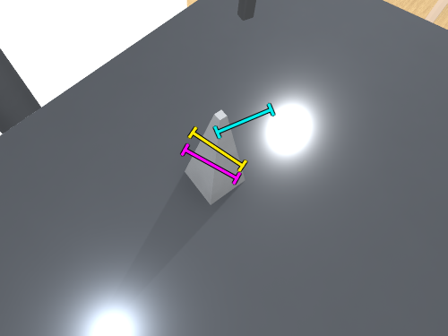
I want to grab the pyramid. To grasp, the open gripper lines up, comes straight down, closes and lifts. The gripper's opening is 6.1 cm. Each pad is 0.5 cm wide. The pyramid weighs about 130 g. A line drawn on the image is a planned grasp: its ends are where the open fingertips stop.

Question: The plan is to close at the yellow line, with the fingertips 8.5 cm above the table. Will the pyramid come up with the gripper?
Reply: Yes
